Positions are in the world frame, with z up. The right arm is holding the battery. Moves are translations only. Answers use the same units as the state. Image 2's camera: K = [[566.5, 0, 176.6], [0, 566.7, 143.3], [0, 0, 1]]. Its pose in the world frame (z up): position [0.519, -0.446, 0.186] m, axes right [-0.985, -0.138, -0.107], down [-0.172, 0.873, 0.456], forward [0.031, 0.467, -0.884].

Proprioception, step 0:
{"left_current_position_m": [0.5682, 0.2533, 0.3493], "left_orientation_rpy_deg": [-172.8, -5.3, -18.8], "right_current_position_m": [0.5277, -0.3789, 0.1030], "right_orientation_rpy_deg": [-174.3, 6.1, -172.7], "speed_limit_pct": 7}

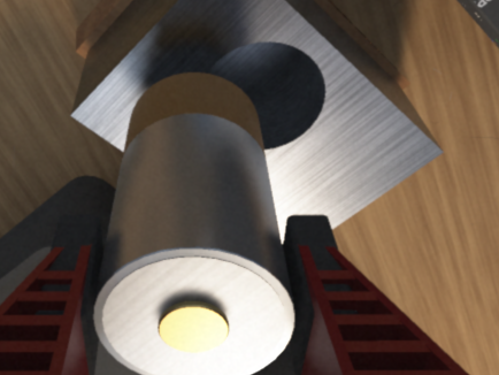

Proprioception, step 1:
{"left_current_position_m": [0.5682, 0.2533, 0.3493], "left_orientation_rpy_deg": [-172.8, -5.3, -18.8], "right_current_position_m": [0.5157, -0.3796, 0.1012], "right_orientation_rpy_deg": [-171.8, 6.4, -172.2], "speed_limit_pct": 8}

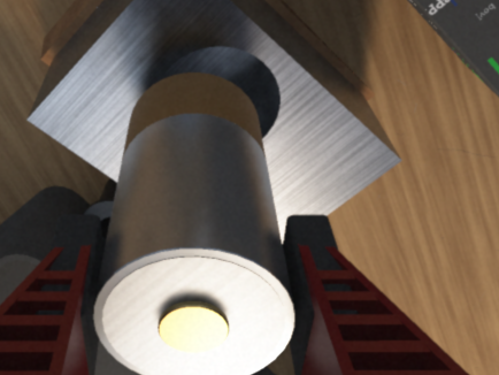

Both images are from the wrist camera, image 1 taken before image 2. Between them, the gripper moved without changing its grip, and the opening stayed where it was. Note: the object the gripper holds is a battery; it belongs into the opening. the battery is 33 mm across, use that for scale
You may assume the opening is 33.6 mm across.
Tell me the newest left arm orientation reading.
[-172.8, -5.3, -18.8]
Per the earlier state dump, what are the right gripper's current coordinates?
[0.5157, -0.3796, 0.1012]
